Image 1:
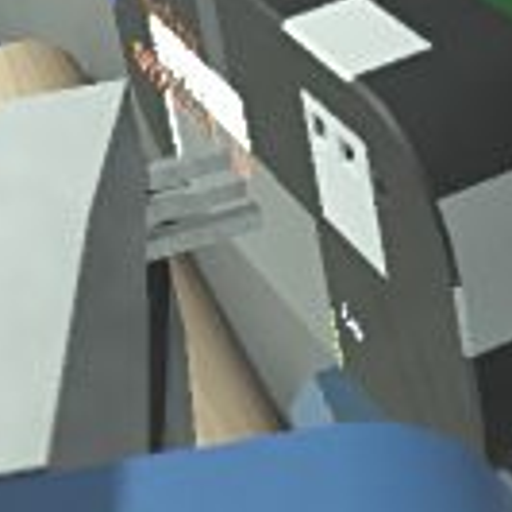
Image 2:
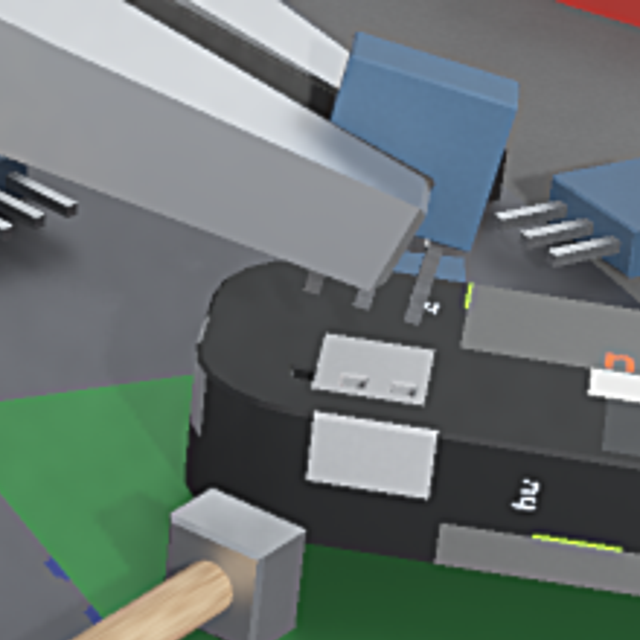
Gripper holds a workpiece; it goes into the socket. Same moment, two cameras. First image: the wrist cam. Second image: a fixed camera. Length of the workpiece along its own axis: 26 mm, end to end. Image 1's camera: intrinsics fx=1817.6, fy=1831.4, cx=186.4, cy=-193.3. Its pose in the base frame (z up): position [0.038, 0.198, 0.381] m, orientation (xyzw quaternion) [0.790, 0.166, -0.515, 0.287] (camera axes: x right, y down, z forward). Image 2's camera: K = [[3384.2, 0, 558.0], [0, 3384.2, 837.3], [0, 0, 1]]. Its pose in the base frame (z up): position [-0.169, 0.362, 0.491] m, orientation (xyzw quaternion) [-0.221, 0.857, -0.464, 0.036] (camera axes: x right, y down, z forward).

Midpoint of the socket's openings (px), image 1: (347, 155)
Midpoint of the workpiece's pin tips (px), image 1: (243, 183)
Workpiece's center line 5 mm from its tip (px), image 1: (181, 201)
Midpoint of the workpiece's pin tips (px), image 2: (362, 304)
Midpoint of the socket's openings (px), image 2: (352, 380)
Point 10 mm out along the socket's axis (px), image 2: (363, 289)
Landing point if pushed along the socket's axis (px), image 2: (352, 385)
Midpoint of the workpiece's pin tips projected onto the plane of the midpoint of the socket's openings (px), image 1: (345, 144)
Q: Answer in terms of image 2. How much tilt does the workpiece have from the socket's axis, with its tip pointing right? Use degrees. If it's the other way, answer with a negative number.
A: -10
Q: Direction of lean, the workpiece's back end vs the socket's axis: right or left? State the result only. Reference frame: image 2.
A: Right
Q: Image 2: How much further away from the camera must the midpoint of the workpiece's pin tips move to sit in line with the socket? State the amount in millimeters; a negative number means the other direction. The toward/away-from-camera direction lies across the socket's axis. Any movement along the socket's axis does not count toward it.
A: 1.0
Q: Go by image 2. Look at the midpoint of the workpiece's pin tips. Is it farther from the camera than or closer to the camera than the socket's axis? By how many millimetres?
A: 1.0 mm closer
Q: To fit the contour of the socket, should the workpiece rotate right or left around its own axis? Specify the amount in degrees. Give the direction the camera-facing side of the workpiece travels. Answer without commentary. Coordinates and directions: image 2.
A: 2 degrees left
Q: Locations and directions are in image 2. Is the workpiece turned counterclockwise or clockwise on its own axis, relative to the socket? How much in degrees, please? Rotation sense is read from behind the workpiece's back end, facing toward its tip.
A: 2 degrees counterclockwise
